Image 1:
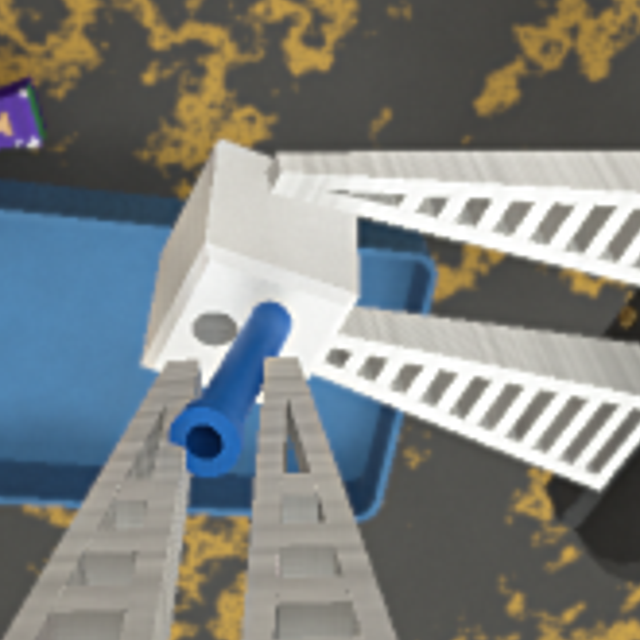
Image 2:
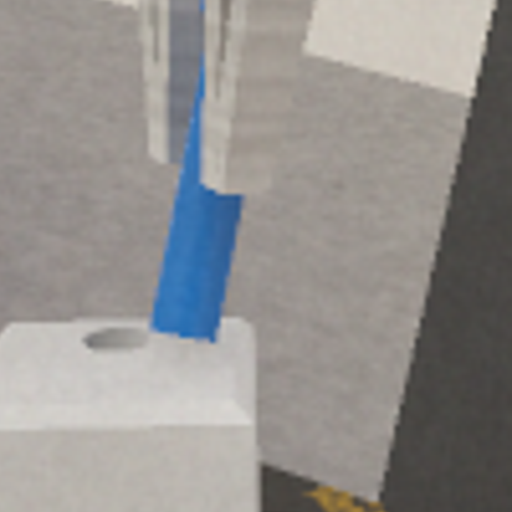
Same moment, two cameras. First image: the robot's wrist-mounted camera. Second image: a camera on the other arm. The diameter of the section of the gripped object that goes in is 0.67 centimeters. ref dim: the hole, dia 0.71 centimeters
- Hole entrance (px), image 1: (214, 329)
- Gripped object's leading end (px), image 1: (271, 322)
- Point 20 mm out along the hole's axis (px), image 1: (202, 434)
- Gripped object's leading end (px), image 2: (182, 335)
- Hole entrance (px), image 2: (117, 339)
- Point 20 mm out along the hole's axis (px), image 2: (110, 147)
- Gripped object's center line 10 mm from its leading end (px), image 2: (202, 233)
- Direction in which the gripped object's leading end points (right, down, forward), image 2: [-0.18, 0.97, -0.15]
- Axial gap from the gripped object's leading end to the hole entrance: 3 mm
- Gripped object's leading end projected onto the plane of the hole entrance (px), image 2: (183, 360)
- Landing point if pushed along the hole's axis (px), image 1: (271, 310)
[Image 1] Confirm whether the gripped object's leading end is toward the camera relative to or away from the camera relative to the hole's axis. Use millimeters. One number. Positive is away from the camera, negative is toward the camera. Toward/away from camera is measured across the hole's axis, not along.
-5
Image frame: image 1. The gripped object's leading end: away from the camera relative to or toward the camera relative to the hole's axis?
Toward
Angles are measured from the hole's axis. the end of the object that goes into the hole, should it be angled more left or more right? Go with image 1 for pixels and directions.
left
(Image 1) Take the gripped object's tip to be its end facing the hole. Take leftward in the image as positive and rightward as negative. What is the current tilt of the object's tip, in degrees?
-13°
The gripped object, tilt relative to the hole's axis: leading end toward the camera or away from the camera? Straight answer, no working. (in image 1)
Away
